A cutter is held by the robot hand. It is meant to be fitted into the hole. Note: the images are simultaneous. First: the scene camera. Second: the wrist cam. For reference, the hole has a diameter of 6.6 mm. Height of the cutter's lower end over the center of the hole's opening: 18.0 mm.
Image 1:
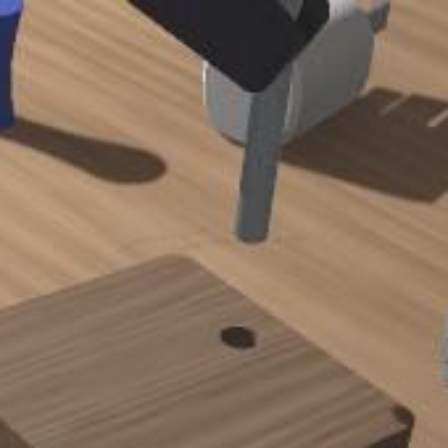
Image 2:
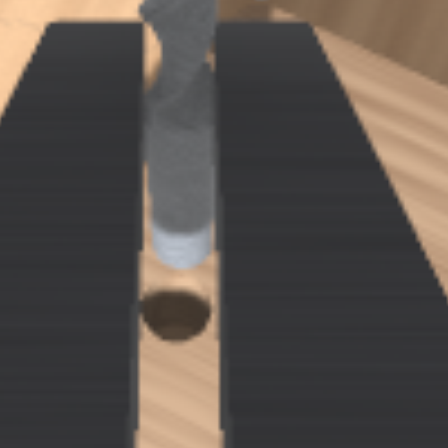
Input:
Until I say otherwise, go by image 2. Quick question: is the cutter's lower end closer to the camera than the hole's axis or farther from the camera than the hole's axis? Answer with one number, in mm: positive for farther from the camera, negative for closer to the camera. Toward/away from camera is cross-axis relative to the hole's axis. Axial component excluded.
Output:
-0.3

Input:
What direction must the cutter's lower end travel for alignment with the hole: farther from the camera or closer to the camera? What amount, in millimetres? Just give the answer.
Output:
Farther, 0.3 mm
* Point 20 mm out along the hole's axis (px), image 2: (175, 229)

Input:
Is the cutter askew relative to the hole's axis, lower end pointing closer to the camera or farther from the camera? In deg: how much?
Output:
0°
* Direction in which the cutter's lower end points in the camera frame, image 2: [0.01, 0.50, 0.86]
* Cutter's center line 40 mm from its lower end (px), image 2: (177, 19)
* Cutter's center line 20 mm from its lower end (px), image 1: (268, 107)
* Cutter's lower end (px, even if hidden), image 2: (182, 241)

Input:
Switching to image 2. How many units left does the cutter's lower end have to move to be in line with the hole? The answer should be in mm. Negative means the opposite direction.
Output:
0.6
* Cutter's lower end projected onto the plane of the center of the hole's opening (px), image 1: (236, 338)
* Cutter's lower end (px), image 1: (250, 237)
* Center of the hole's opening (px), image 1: (239, 337)
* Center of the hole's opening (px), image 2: (176, 308)
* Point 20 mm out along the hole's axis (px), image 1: (255, 224)
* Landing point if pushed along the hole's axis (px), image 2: (182, 311)
